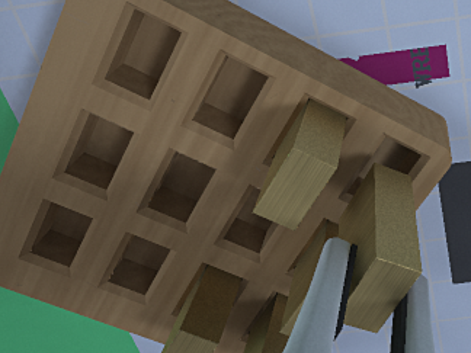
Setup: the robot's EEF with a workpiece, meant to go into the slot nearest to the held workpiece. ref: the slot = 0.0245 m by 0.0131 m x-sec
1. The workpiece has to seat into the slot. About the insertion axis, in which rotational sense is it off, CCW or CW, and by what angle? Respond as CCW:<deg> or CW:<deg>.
CCW:3.1
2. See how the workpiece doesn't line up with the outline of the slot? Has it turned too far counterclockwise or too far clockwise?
counterclockwise
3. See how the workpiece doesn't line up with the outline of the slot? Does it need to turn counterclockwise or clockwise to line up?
clockwise
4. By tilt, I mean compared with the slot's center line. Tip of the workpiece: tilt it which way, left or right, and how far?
3.7° to the right
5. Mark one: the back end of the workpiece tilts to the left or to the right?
right
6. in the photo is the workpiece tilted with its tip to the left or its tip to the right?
left
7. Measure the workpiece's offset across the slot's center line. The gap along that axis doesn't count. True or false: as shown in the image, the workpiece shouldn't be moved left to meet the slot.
True
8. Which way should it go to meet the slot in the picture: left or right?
Right
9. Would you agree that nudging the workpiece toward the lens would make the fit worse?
No
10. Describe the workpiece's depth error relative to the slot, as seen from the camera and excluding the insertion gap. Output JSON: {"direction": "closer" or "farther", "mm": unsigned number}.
{"direction": "farther", "mm": 4}
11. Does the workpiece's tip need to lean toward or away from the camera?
It needs to lean away from the camera.
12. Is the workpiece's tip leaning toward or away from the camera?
It's leaning toward the camera.
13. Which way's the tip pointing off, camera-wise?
Toward the camera.
